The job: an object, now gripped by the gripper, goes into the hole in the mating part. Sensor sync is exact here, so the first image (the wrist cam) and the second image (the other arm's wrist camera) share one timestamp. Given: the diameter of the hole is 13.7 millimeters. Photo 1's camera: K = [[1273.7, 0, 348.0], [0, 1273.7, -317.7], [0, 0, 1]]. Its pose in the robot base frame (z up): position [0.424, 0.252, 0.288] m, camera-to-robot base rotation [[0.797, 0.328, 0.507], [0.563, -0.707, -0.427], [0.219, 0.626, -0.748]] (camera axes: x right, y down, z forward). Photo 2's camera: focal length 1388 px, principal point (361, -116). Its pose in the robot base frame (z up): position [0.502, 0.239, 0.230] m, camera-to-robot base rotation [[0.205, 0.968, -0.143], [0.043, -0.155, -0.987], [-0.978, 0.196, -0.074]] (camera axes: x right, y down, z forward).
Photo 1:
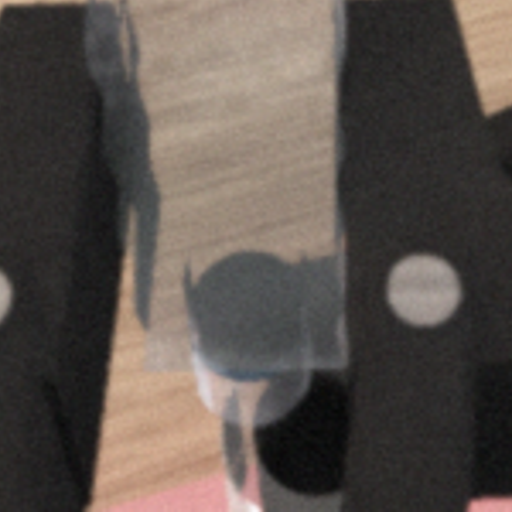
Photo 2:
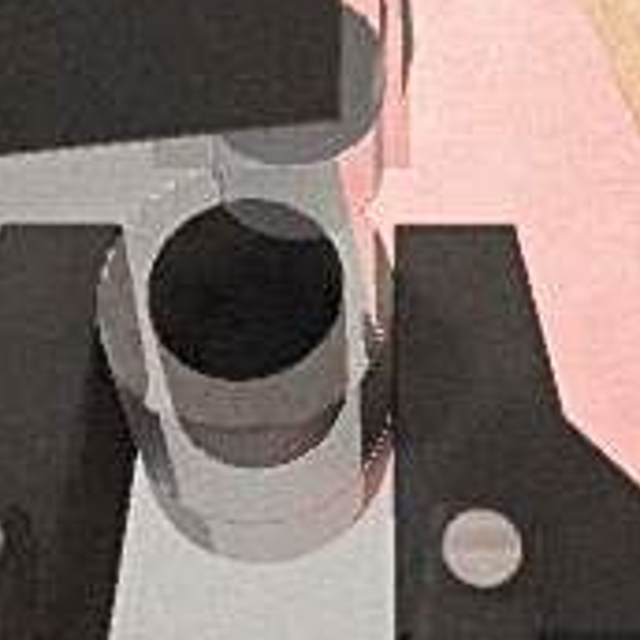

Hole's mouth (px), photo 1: (318, 424)
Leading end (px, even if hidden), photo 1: (253, 367)
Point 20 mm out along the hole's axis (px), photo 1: (313, 326)
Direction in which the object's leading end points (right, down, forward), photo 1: [0.00, 0.81, 0.58]
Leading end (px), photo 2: (298, 164)
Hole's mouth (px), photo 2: (245, 285)
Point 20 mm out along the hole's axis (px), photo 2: (220, 118)
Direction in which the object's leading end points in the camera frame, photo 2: [0.01, 0.69, 0.73]
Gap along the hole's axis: 4.8 mm
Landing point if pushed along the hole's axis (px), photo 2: (301, 201)
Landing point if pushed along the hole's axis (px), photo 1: (256, 390)
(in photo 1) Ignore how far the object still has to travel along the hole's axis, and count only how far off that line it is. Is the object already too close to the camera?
No
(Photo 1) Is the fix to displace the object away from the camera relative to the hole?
No
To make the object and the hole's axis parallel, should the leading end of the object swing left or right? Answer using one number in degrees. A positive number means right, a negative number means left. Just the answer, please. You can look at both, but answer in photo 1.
+1
